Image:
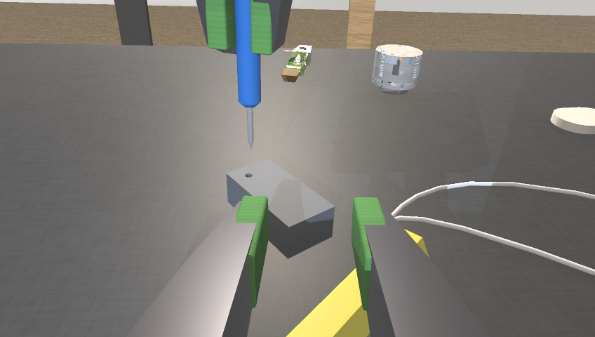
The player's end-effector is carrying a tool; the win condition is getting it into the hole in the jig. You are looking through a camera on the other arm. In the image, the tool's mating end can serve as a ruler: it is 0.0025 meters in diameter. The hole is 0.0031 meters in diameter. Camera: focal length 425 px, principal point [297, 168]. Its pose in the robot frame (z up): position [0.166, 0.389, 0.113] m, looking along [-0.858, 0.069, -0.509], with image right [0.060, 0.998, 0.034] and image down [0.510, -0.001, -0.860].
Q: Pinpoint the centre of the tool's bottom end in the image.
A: [250, 148]
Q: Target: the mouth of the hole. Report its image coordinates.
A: [248, 175]
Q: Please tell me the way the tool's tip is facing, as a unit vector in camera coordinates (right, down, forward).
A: [-0.03, 0.86, 0.51]
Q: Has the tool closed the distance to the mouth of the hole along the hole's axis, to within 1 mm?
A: No
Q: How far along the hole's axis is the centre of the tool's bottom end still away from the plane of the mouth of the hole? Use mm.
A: 11 mm
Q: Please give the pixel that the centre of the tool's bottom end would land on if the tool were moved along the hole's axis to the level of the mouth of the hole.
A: [251, 171]
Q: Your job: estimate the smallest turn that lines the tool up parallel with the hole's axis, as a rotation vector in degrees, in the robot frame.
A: [0, 0, 0]
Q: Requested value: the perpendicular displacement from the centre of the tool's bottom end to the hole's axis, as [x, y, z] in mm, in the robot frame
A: [3.3, -1.0, 0.0]
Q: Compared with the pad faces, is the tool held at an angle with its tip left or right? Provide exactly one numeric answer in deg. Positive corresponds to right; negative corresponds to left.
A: 0.0
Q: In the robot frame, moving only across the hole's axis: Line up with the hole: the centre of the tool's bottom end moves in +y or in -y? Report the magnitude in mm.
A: -y, 1 mm
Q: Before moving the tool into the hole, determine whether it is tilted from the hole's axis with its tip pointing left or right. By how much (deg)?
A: 0.0°
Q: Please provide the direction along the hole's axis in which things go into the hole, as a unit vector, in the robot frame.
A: [0.00, 0.00, -1.00]
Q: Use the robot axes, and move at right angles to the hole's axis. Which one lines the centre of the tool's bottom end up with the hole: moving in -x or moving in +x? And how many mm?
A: +x, 3 mm
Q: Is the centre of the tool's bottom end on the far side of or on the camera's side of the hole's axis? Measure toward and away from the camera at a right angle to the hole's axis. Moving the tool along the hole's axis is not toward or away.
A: Far side
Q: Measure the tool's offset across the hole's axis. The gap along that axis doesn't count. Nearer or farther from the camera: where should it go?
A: nearer
